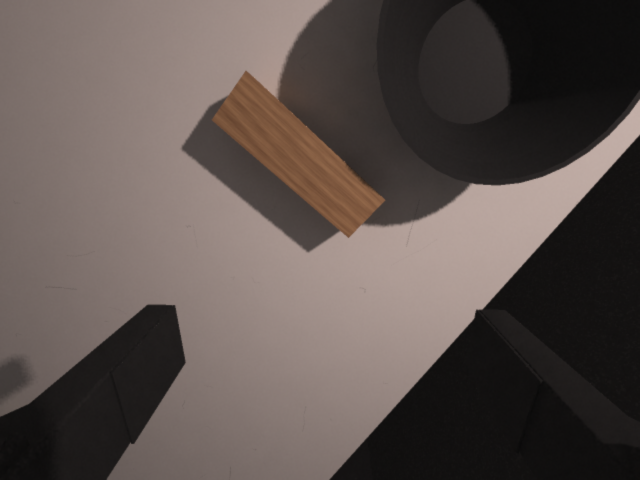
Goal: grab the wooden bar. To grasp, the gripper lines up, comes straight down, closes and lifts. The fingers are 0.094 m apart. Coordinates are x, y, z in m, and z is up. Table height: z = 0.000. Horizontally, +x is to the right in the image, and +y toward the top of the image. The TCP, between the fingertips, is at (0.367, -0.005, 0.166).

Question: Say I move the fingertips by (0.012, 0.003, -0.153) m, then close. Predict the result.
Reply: It slips out as the fingers close.

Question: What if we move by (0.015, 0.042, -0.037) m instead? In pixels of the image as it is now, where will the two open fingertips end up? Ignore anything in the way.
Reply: (246, 190) and (481, 191)

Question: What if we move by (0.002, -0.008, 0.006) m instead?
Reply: (182, 368) and (481, 374)

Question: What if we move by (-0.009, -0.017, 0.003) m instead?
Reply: (158, 381) and (438, 387)

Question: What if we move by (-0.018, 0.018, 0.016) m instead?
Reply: (70, 315) and (437, 321)
